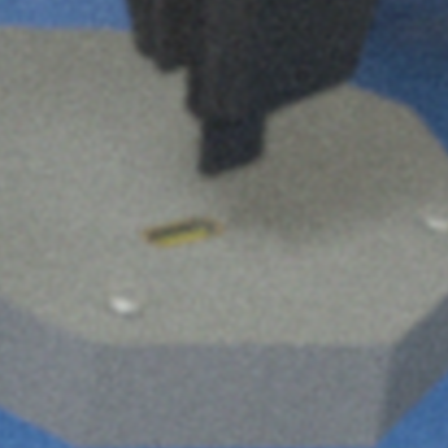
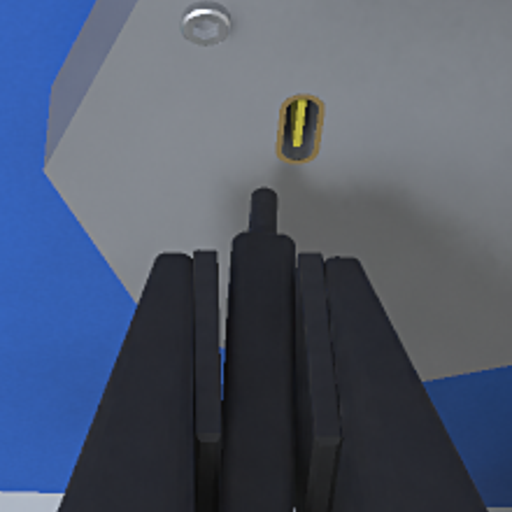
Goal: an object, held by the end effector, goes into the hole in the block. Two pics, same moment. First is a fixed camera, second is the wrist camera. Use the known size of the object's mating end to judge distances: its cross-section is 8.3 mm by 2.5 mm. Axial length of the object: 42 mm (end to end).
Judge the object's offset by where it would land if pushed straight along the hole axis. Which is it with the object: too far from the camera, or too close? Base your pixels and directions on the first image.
Too close to the camera, 2 mm.

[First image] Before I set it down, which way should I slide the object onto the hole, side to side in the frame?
Left

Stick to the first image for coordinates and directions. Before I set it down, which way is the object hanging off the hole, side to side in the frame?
Right

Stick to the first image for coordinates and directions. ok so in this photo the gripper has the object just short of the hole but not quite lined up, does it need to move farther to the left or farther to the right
farther to the left

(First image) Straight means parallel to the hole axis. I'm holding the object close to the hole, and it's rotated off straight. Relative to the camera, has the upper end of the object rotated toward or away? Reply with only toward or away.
toward
